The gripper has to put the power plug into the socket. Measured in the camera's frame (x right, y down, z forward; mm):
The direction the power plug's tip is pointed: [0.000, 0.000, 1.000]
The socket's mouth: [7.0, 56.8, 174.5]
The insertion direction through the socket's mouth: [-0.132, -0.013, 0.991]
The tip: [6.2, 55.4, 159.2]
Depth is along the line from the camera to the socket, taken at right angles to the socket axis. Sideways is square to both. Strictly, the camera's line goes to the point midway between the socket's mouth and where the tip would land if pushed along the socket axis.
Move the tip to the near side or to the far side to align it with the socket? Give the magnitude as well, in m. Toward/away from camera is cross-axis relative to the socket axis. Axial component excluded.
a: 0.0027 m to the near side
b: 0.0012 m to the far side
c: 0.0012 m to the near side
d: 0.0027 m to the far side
d
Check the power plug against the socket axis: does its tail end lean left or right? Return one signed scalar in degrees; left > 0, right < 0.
6
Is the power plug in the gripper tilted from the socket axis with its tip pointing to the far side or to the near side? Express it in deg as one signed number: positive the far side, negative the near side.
4
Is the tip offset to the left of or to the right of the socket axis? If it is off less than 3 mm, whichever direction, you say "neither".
neither
